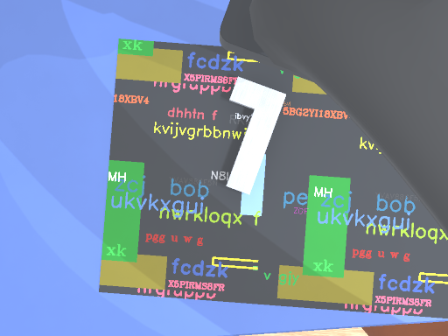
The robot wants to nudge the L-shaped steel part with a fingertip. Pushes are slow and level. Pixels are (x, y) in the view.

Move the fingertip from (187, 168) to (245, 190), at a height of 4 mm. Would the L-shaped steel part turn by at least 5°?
Yes.
